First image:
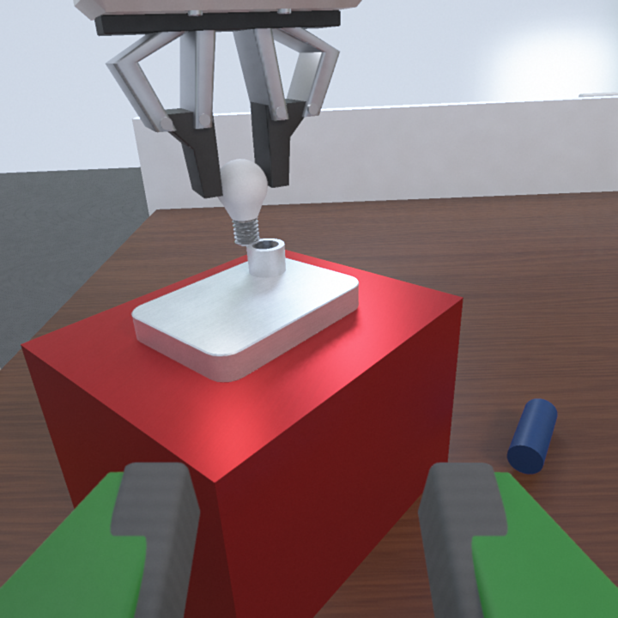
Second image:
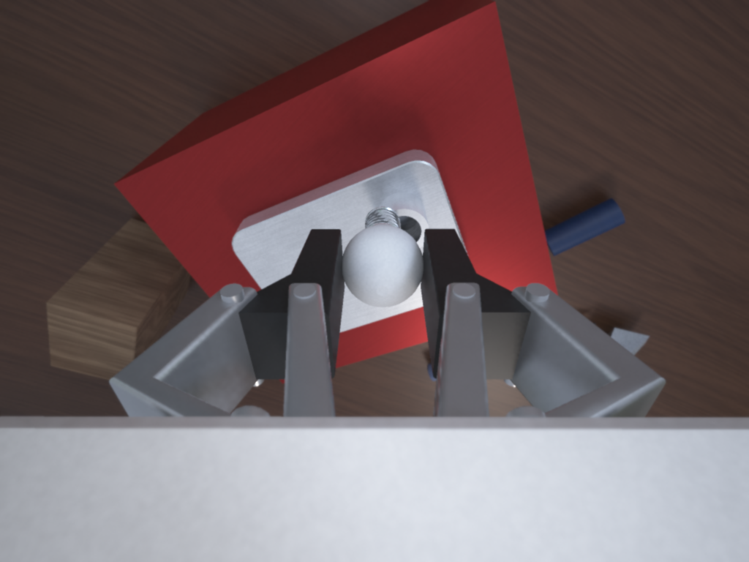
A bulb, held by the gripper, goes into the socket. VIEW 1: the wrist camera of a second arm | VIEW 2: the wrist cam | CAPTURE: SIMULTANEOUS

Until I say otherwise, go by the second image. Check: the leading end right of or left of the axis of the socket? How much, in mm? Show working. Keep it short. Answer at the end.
Leading end at (382, 221), socket at (403, 232)
Gap along the axis ≈ 1.3 mm
Pushed straight in, it lands at (382, 220)
Its miss has a component of 19.8 px left
Scale that way ≈ 2.94 px/mm
Offset = 19.8 / 2.94 = 6.7 mm
Final answer: left, 6.7 mm

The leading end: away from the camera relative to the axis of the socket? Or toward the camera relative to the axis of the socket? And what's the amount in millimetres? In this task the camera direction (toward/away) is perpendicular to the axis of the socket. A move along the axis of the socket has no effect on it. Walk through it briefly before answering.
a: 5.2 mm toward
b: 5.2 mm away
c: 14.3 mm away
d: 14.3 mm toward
The second image: leading end at (382, 221), socket at (403, 232)
The first image: leading end at (247, 241), socket at (265, 244)
Let g be the gap along the axis, d the offset away from the second image's camera, and s the offset to the right in the second image
s ≈ -6.7 mm
In the second image it looks -4.1 mm out along the axis: 0.5 g + 0.87 d + 0.04 s = -4.1
In the first image it looks 1.9 mm out along the axis: 0.94 g - 0.3 d + 0.14 s = 1.9
Solving: g = 1.4 mm, d = -5.2 mm
Final answer: a
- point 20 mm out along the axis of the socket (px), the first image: (261, 202)
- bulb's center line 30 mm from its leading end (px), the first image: (240, 177)
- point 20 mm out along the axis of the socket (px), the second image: (406, 265)
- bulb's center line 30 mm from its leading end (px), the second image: (382, 273)
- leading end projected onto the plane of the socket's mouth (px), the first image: (247, 244)
